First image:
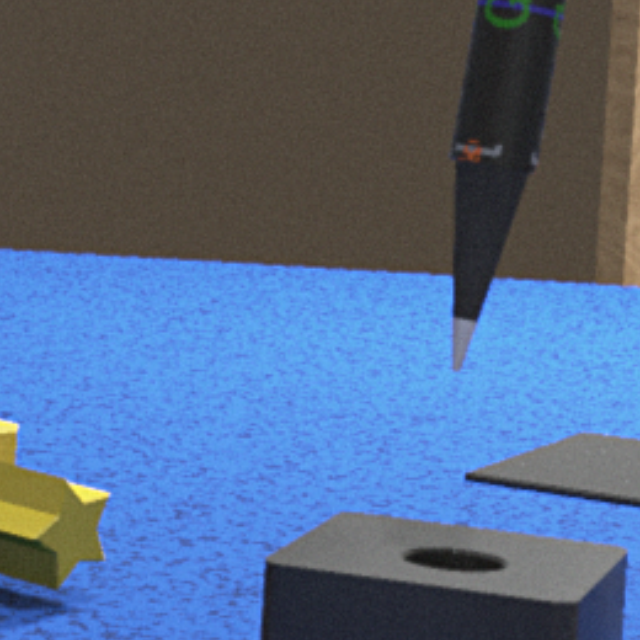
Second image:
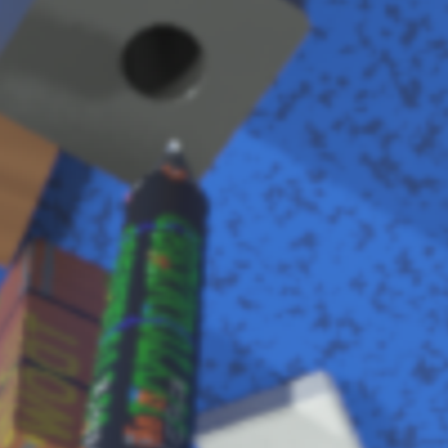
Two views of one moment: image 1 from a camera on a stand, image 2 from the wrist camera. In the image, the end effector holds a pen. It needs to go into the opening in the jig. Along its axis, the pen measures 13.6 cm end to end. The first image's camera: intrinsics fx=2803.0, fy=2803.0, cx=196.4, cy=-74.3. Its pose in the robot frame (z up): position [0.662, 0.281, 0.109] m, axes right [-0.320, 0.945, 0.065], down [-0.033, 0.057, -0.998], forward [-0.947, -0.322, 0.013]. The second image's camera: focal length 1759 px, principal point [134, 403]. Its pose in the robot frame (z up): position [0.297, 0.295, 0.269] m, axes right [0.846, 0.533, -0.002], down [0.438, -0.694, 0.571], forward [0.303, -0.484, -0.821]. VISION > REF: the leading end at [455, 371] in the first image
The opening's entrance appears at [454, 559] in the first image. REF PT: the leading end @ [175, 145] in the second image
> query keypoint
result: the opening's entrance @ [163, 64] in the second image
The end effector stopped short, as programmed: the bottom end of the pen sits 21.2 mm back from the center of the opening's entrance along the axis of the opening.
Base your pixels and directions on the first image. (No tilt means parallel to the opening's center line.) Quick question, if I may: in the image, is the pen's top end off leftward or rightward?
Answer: It is off 6° rightward.
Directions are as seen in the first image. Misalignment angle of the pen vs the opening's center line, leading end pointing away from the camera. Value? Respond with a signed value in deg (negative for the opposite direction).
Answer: -6
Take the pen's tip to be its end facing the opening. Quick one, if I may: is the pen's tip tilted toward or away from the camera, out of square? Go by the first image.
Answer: Toward
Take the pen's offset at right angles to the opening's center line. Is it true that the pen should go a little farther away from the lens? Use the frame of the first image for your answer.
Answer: Yes
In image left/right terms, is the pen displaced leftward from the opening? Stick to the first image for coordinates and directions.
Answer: Yes
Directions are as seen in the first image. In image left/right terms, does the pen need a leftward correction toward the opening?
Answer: No
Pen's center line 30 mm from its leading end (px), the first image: [502, 106]
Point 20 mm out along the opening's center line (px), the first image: [465, 381]
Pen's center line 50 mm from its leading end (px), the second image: [156, 300]
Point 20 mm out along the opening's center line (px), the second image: [165, 128]
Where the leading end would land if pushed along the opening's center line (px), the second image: [172, 76]
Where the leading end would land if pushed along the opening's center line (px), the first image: [443, 562]
